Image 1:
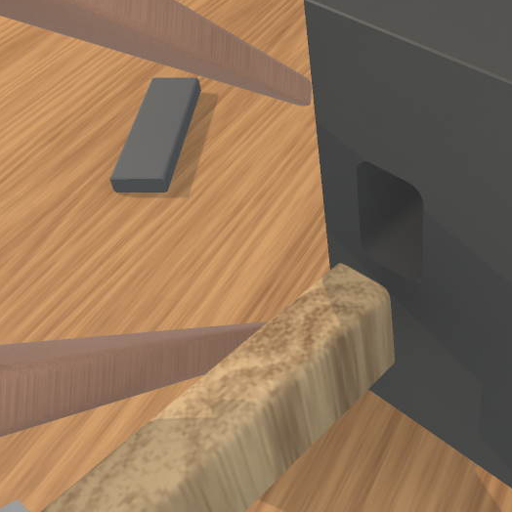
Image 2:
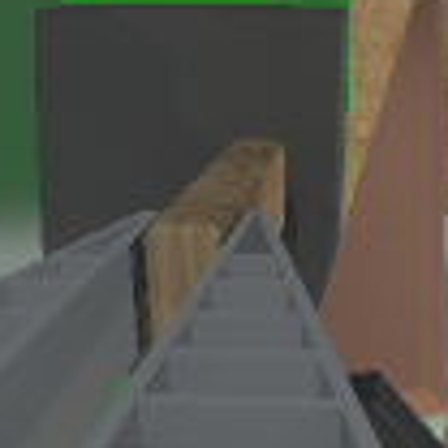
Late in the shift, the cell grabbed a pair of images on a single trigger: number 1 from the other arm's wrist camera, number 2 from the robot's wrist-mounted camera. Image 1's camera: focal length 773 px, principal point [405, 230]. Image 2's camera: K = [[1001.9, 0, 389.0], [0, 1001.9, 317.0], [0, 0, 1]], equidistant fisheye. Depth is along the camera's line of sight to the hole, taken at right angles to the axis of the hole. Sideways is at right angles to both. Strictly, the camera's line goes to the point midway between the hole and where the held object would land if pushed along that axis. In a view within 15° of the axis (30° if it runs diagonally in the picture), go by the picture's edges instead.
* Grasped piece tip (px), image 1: [368, 313]
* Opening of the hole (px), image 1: [389, 224]
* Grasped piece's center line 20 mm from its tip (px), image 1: [291, 383]
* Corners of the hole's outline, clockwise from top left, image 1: [355, 155], [423, 190], [421, 288], [361, 252]
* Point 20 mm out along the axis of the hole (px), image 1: [311, 288]
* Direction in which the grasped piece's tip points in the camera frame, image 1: [0.63, -0.54, 0.56]
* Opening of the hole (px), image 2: [266, 242]
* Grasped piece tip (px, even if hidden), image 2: [257, 185]
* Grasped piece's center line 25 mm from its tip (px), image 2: [240, 210]
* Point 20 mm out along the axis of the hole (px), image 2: [253, 267]
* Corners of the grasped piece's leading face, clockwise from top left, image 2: [231, 142], [281, 142], [283, 227], [234, 227]
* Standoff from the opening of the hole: 8 mm
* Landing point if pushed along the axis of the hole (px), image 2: [262, 178]
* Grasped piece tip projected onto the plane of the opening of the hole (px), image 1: [395, 288]

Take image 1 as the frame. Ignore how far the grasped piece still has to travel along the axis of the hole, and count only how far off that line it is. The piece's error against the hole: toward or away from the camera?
Away

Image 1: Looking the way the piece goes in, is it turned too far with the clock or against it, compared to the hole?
Against it

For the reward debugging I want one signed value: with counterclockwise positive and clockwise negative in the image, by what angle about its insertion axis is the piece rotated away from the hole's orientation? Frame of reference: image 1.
2°

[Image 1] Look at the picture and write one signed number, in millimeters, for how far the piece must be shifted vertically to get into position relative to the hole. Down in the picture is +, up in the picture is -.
-10 mm

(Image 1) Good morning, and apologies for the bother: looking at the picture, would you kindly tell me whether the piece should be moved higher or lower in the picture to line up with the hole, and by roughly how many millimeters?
Higher, by 10 mm

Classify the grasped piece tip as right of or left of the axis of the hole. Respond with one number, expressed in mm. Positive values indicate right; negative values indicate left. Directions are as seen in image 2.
-9
